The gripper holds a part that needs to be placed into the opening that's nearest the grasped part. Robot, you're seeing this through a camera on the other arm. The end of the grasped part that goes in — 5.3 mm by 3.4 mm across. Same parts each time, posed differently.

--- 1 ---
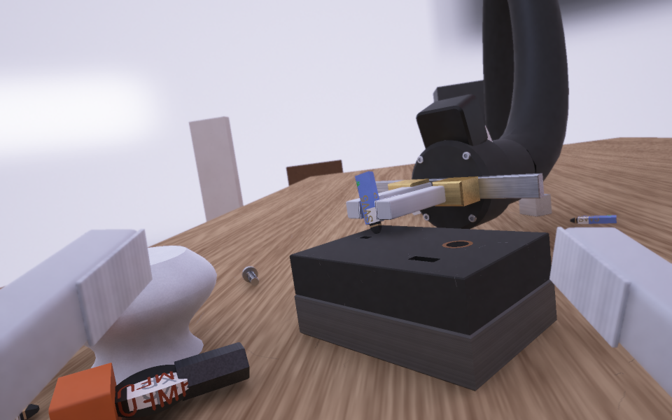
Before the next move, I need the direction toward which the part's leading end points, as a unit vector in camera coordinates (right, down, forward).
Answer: [0.21, 0.97, -0.14]

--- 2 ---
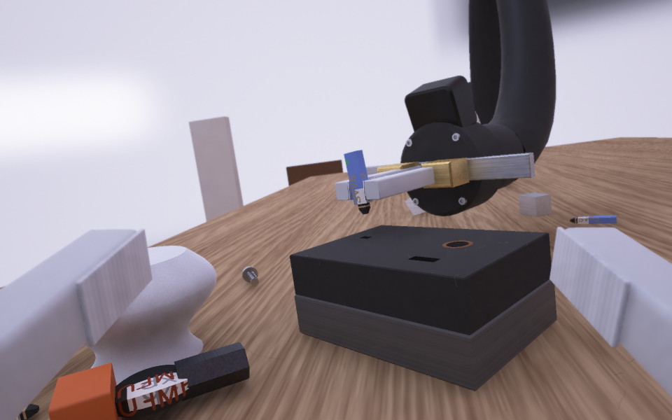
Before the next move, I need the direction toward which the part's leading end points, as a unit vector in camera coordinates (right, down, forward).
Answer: [0.21, 0.98, 0.06]

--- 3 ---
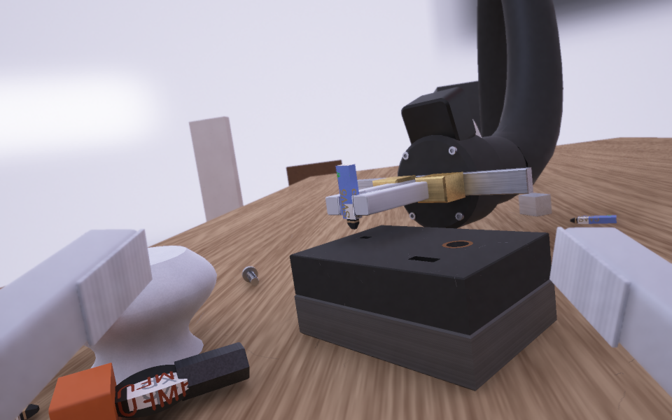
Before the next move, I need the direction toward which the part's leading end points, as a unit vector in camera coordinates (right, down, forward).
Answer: [0.14, 0.97, 0.18]
